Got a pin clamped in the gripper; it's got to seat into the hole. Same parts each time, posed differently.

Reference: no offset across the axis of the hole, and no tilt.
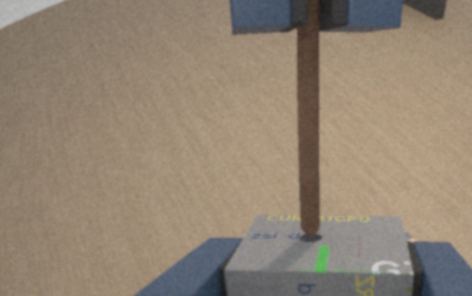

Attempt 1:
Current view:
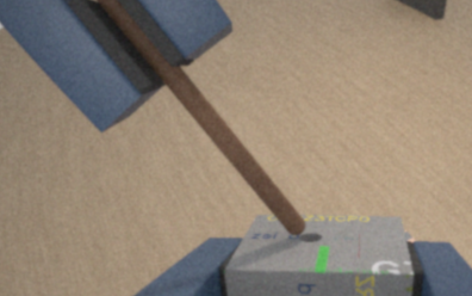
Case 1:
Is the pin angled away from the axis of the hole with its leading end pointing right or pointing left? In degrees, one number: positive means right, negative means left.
34
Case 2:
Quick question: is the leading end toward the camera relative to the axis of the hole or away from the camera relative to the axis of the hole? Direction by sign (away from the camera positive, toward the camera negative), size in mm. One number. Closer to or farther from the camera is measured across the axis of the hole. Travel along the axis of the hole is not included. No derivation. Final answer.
0
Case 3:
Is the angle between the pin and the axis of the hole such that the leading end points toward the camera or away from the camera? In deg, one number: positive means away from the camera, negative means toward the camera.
5
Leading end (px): (301, 232)
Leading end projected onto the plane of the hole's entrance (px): (301, 237)

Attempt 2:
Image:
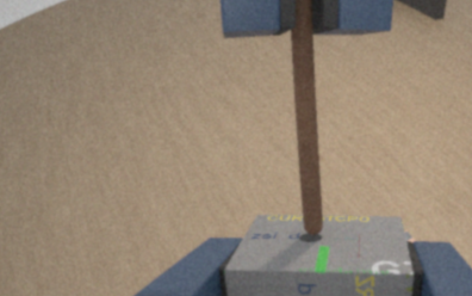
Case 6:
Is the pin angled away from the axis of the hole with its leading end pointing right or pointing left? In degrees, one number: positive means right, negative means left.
3
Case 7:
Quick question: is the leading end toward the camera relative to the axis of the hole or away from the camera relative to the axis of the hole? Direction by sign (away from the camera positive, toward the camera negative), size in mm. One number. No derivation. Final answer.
1
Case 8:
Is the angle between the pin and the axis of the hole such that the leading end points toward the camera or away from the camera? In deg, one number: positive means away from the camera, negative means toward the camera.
-1
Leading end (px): (314, 233)
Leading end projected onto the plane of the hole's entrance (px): (314, 235)

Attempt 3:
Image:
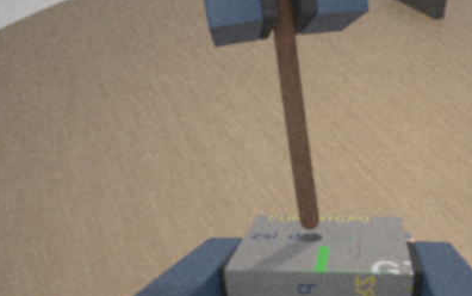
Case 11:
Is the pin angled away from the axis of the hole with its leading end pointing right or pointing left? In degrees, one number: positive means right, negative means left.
7
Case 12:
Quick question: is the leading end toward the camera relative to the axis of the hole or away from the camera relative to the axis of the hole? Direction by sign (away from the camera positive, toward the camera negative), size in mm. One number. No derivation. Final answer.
0
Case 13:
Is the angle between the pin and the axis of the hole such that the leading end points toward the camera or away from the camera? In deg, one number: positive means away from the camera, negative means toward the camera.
-6
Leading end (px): (311, 229)
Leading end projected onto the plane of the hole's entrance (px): (311, 237)

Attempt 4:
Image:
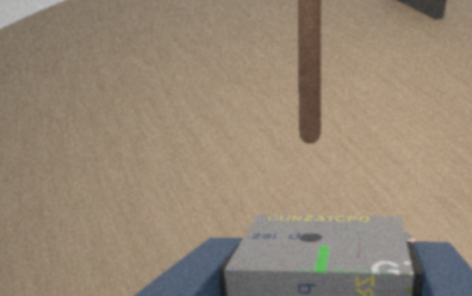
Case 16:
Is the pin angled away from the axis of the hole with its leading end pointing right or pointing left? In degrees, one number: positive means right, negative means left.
0
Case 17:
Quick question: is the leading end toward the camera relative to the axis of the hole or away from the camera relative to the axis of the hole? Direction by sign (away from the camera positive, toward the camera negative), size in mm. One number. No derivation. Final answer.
-2
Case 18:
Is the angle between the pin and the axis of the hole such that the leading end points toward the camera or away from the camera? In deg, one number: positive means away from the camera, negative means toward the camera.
0
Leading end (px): (310, 143)
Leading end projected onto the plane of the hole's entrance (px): (312, 241)

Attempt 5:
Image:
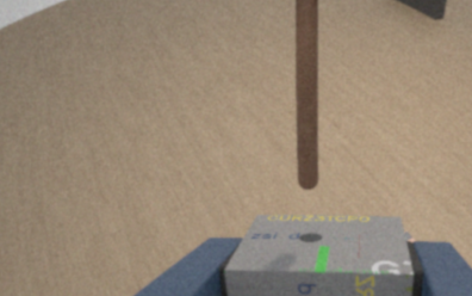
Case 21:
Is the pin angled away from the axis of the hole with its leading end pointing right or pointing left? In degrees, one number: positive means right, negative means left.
0
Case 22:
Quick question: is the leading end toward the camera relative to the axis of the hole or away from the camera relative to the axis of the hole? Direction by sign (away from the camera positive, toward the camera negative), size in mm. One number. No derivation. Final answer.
0
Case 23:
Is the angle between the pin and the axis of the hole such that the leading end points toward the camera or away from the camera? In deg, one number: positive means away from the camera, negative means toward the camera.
0
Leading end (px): (308, 189)
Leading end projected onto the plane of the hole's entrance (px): (309, 237)

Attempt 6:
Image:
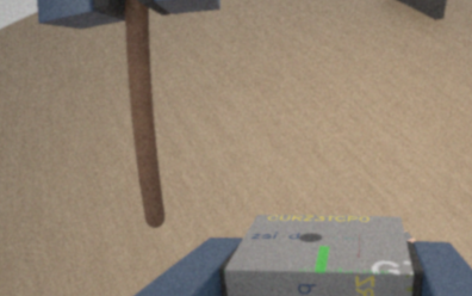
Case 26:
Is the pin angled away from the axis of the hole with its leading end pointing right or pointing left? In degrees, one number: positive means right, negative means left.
-1
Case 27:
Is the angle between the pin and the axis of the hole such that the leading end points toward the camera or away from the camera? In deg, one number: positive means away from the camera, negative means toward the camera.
5
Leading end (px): (156, 226)
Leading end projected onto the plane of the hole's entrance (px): (161, 254)

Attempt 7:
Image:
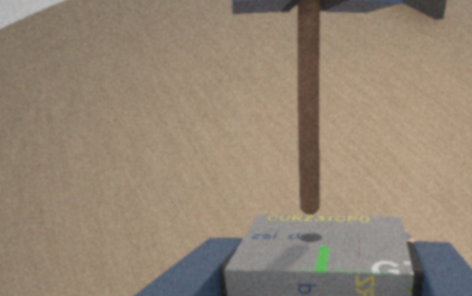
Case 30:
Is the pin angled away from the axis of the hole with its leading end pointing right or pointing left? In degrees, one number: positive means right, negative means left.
0
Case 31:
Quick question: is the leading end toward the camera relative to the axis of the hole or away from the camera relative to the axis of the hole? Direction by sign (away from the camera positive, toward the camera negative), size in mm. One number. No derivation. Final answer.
0
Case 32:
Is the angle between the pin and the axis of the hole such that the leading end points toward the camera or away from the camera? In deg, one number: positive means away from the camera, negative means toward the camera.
0
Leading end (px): (310, 214)
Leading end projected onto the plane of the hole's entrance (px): (310, 237)
